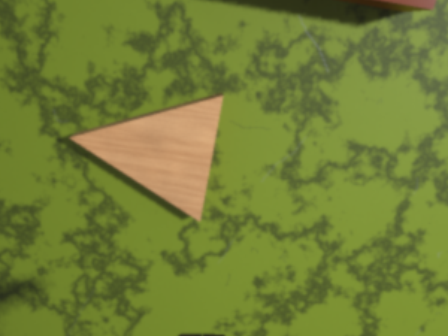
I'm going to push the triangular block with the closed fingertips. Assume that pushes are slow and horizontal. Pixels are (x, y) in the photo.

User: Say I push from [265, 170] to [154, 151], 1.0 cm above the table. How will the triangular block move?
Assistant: It slides along with almost no turn.

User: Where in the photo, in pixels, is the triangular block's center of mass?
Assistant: [165, 151]

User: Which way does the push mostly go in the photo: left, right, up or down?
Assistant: left
